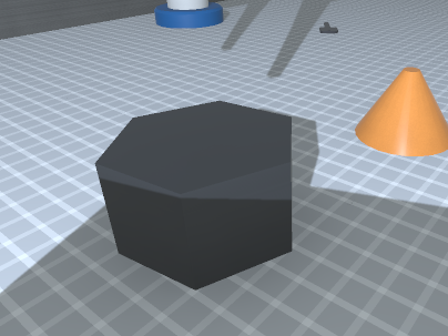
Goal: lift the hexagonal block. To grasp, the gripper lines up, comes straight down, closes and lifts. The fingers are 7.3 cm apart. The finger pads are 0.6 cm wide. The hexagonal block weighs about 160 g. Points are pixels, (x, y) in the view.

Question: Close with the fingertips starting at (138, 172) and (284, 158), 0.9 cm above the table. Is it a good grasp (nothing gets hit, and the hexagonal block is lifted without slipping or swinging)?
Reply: No
